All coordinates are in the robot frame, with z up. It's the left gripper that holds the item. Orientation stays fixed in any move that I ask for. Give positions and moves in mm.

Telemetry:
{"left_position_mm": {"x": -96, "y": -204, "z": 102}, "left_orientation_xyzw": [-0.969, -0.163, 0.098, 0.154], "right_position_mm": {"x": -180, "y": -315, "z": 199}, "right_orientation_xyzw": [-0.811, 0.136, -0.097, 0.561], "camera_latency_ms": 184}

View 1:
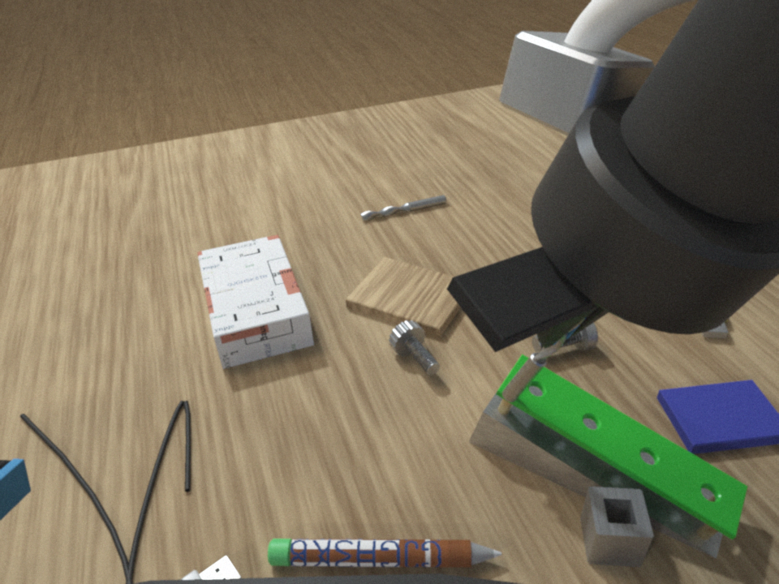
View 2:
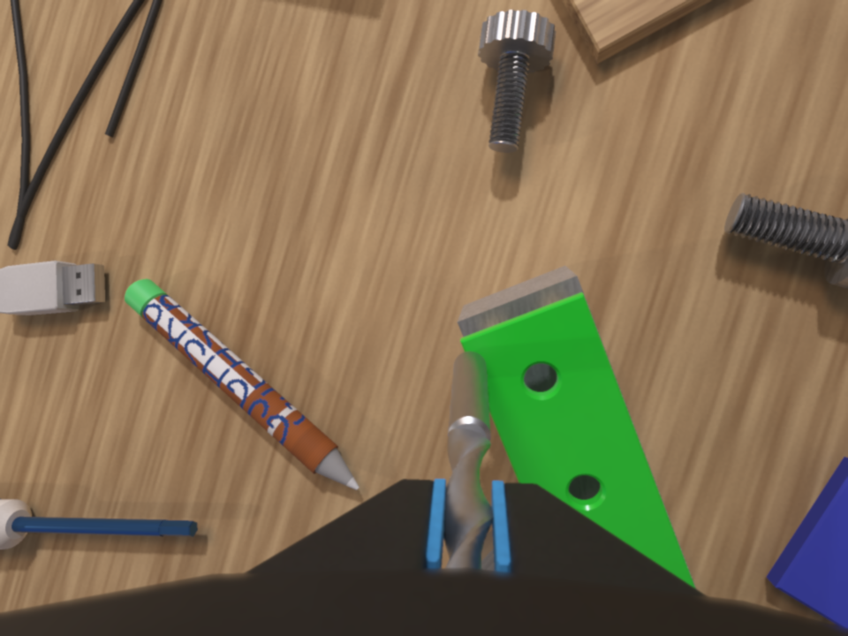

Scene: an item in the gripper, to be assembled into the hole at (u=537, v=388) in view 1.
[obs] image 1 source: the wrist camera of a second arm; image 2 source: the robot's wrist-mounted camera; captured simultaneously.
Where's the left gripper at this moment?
{"x": -96, "y": -204, "z": 102}
